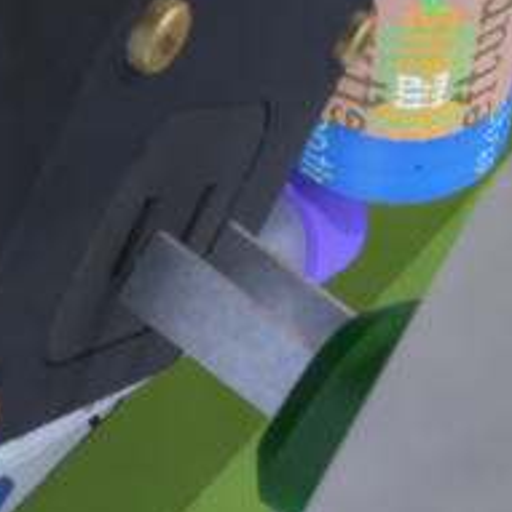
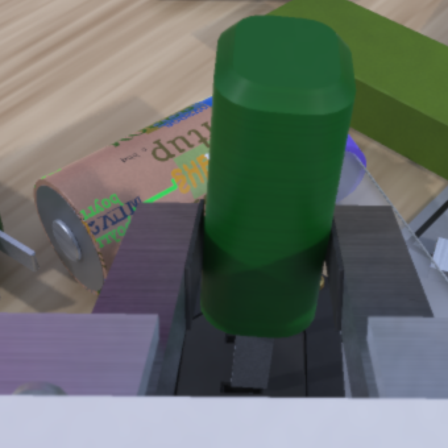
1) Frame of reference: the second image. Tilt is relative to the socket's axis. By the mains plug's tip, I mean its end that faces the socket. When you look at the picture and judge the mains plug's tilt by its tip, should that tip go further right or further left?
The tip should go further right.

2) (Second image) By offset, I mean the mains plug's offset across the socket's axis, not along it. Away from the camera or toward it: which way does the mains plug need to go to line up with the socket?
away

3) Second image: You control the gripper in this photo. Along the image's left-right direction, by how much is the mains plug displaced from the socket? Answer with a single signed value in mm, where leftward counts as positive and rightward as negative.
-1.2 mm

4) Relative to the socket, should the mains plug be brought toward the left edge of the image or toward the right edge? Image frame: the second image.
It should be brought toward the left edge.

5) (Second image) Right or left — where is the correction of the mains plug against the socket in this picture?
Left

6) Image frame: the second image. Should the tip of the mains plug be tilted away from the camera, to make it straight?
No
